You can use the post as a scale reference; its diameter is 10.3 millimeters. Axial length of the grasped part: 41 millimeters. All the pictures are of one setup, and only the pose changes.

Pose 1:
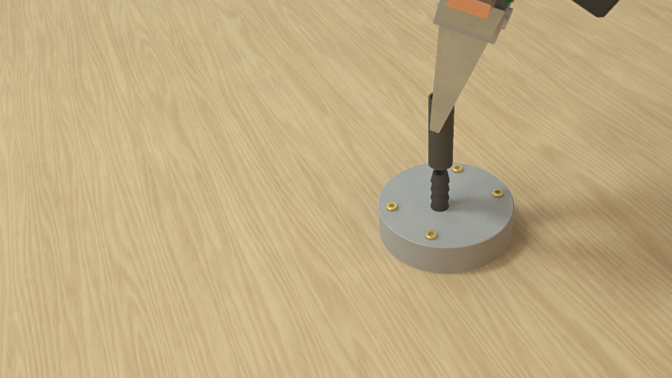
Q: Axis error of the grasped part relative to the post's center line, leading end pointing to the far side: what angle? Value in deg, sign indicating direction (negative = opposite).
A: 0
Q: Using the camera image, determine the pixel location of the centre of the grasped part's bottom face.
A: (440, 163)
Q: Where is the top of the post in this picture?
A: (440, 172)
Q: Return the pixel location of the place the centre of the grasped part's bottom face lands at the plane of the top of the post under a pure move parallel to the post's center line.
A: (440, 172)
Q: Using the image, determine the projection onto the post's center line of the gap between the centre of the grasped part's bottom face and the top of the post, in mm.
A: 6

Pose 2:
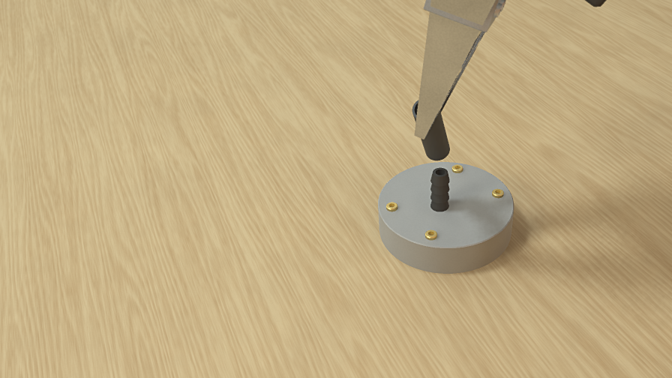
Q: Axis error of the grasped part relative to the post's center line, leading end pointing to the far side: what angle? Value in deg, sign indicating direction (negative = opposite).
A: 26
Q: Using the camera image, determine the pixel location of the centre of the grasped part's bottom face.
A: (437, 150)
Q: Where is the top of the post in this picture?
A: (440, 172)
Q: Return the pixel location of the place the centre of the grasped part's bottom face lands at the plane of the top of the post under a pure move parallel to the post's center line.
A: (437, 171)
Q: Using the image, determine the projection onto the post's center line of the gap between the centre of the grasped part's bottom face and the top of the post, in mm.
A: 14

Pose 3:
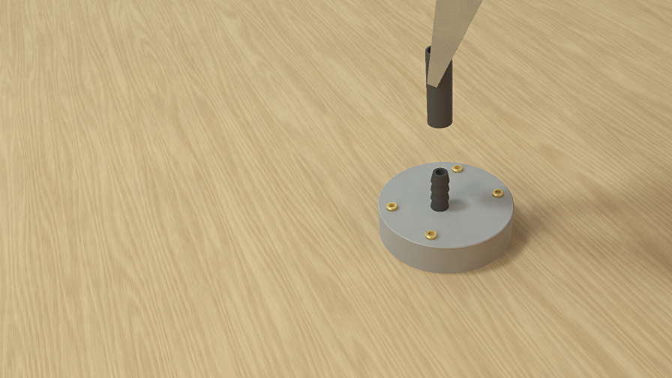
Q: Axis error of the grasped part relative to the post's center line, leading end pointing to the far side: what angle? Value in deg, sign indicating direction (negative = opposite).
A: 0
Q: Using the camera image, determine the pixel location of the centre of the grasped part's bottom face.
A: (439, 122)
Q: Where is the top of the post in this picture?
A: (440, 172)
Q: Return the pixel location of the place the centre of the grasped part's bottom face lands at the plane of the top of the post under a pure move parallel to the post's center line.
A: (439, 167)
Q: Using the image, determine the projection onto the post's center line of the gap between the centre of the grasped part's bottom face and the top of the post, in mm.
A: 29

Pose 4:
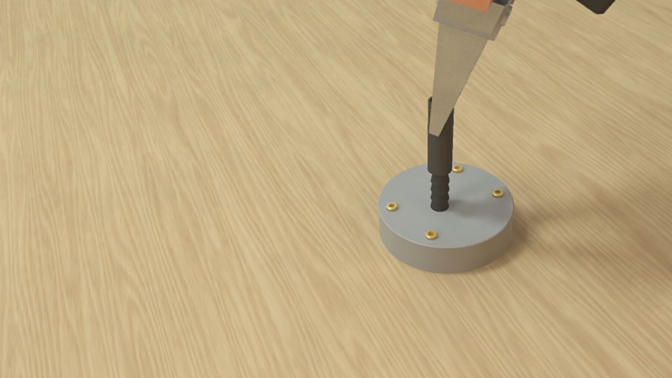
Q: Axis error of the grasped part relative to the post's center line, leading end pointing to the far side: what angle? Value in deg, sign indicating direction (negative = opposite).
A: -3
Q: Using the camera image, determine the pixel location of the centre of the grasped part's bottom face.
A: (439, 169)
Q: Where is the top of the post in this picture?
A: (440, 172)
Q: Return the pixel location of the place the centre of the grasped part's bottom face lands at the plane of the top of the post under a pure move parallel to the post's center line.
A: (439, 176)
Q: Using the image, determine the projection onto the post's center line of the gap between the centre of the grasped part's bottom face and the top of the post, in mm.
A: 5

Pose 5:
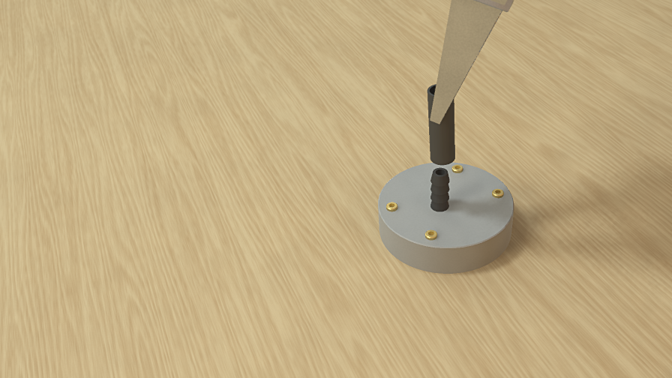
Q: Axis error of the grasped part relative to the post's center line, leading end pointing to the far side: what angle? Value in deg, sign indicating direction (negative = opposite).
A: -1
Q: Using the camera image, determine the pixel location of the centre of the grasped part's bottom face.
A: (442, 158)
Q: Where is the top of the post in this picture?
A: (440, 172)
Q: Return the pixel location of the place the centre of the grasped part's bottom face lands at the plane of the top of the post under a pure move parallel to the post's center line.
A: (442, 176)
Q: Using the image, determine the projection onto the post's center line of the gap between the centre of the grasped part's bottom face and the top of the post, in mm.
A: 12
